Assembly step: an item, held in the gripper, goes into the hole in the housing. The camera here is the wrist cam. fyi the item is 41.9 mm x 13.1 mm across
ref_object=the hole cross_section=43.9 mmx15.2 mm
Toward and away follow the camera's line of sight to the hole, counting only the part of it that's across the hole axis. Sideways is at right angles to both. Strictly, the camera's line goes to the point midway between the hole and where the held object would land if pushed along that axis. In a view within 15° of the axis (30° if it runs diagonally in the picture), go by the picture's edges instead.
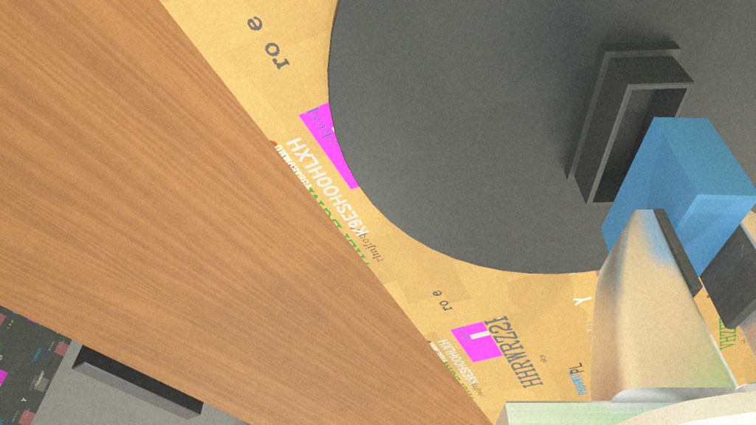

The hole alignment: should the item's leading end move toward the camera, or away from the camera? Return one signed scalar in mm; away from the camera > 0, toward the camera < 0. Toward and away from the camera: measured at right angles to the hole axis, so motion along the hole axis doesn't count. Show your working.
Leading end at (647, 177), hole at (635, 151)
Gap along the axis ≈ 17.9 mm
Pushed straight in, it lands at (625, 139)
Its miss has a component of 14.6 px toward the camera
Scale that way ≈ 2.34 px/mm
Offset = 14.6 / 2.34 = 6.2 mm
Answer: 6.2
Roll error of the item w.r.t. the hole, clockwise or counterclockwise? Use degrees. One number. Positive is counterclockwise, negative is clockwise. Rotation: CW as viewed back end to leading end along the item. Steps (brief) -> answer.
Across its leading end, its midline runs from (626, 177) to (668, 178)
Matched to the hole, that would run from (626, 177) to (669, 177)
So it's rolled about 2° clockwise
Answer: -2
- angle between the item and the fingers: 3°
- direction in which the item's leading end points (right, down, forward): [0.04, -0.72, 0.69]
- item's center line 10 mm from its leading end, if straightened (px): (661, 202)
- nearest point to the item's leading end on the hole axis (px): (657, 189)
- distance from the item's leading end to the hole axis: 6.3 mm
